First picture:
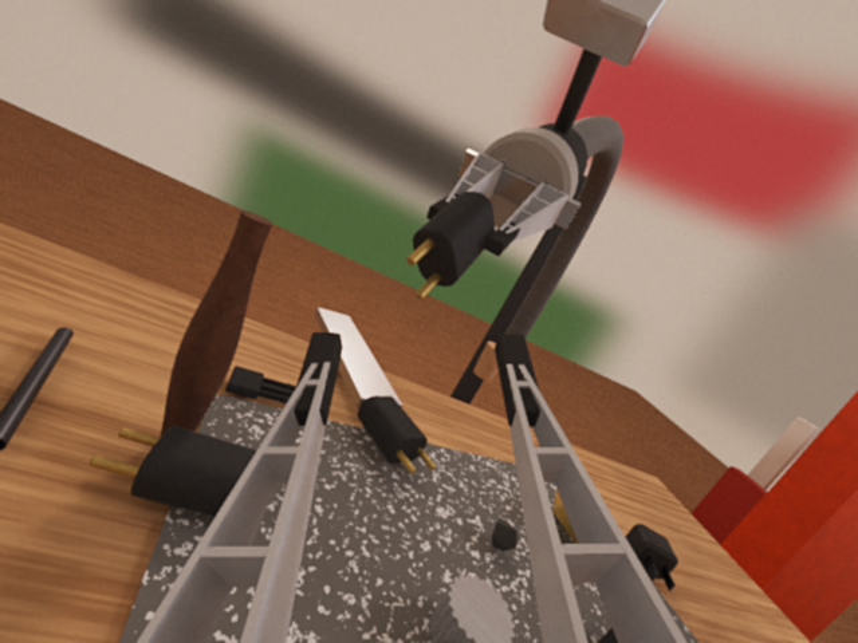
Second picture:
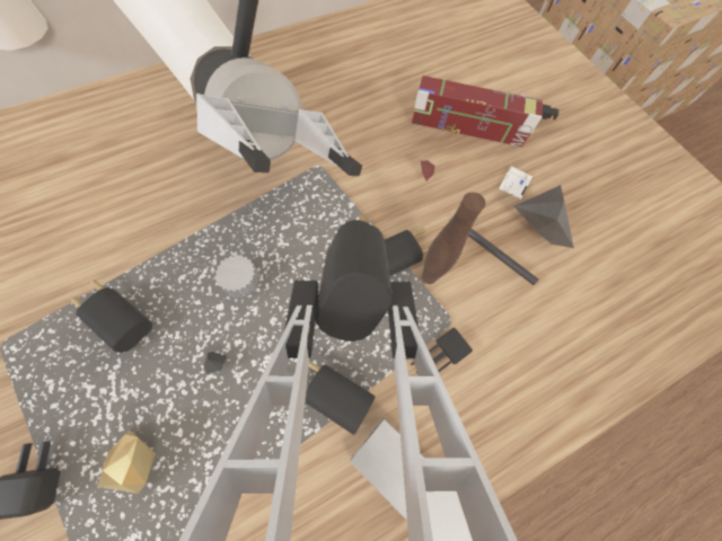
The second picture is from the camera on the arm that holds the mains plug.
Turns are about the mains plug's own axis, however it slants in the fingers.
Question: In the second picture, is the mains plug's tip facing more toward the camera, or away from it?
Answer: Away
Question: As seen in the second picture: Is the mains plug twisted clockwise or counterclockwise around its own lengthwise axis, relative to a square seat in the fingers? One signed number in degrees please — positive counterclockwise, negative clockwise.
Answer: -25
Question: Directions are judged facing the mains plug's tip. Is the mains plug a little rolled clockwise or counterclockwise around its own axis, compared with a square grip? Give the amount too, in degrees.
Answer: 25° counterclockwise
